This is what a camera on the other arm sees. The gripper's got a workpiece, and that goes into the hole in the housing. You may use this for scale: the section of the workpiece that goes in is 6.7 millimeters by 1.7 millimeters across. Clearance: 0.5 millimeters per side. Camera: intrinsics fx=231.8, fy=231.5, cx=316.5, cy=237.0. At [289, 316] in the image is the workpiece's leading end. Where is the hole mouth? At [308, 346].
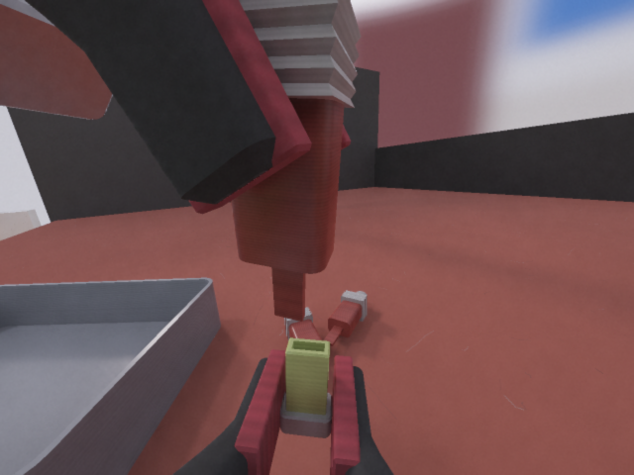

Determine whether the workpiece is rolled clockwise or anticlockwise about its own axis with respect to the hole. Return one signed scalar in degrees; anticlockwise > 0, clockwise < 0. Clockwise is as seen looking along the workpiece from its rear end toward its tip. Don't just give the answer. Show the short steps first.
Across its tip, its midline runs from [276, 312] to [303, 319]
Matched to the hole, that would run from [275, 314] to [304, 317]
So it's rolled about 10° clockwise
=> -10

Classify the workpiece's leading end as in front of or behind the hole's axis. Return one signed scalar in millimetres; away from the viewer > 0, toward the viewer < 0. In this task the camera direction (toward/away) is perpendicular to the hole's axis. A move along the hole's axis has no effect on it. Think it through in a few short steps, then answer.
Tip at [289, 316], hole at [308, 346]
Gap along the axis ≈ 7.7 mm
Pushed straight in, it lands at [289, 344]
Its miss has a component of 2.3 px away from the viewer
Scale that way ≈ 3.12 px/mm
Offset = 2.3 / 3.12 = 0.7 mm
=> 0.7

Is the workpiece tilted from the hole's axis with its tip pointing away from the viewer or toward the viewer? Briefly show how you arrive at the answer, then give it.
If it were straight, the workpiece would be seen about 54° from end-on
It's seen about 45° from end-on
Its rear end leans 54 - 45 = 9° toward the viewer, so its tip points away from the viewer
=> away

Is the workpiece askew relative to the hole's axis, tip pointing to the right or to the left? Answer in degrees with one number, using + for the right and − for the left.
1

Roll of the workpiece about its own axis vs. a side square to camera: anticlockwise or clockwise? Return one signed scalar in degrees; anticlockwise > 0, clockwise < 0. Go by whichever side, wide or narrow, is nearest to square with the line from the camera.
-22
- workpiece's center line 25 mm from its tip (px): [287, 211]
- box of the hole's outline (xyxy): [291, 340, 325, 351]
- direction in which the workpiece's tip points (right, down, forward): [-0.03, 0.90, 0.44]
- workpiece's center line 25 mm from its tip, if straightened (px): [289, 206]
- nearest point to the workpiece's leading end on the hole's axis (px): [309, 317]
